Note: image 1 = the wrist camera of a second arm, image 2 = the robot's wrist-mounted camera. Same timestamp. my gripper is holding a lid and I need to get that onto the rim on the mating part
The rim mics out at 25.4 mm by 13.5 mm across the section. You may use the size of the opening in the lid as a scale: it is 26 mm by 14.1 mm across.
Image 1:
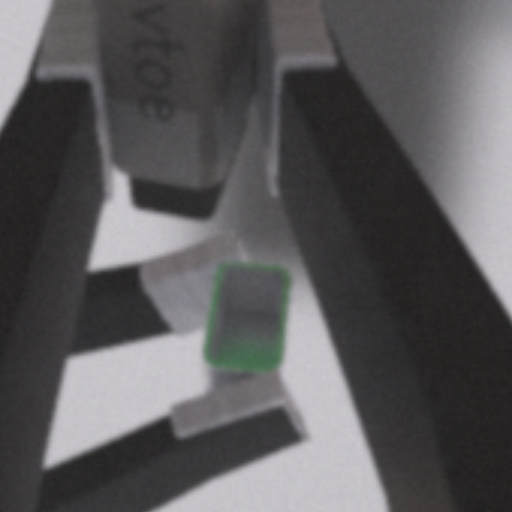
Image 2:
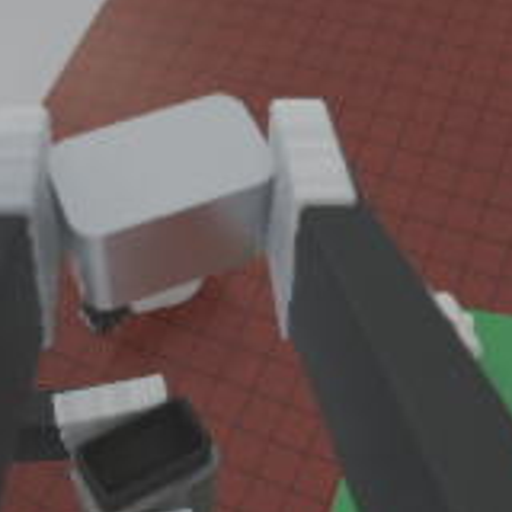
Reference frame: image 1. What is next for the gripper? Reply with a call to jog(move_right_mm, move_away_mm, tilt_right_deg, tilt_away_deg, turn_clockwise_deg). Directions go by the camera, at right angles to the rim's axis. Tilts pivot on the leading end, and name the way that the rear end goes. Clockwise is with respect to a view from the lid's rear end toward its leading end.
jog(-10.0, -7.3, 0, 1, -7)
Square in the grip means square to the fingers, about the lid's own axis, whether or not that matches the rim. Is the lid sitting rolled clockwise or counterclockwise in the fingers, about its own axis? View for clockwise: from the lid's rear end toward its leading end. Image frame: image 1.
Counterclockwise
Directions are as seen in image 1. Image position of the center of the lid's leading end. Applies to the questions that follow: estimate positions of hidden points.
[248, 314]
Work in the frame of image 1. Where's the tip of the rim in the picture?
[191, 159]
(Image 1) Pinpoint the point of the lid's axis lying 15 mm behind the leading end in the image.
[247, 352]
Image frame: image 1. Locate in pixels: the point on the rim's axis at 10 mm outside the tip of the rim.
[194, 201]
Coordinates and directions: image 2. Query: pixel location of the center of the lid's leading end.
[163, 240]
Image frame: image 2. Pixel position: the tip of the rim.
[142, 447]
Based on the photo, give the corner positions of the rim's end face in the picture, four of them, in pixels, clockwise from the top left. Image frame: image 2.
[69, 448], [181, 391], [216, 445], [101, 505]
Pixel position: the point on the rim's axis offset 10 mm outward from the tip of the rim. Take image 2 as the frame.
[141, 426]
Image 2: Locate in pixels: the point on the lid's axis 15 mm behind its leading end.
[161, 178]
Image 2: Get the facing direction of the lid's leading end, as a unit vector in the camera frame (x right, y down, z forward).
[-0.01, 0.54, 0.84]
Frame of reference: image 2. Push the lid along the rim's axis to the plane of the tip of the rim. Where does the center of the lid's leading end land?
[166, 394]
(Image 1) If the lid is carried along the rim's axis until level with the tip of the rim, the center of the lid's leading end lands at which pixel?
[251, 128]
